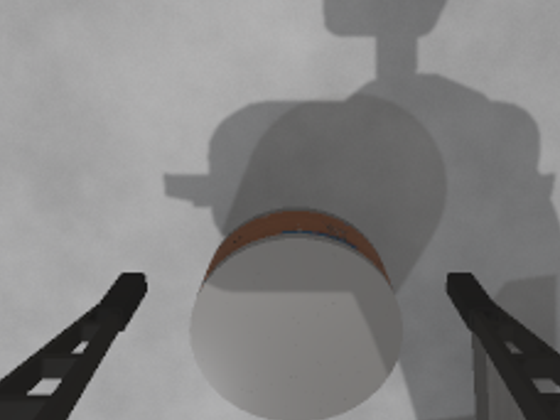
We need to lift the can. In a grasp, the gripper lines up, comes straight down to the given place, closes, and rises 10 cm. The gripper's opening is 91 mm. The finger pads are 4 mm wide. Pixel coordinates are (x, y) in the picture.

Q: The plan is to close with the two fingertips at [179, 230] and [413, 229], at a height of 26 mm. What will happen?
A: A finger catches its edge, and pushes it aside.
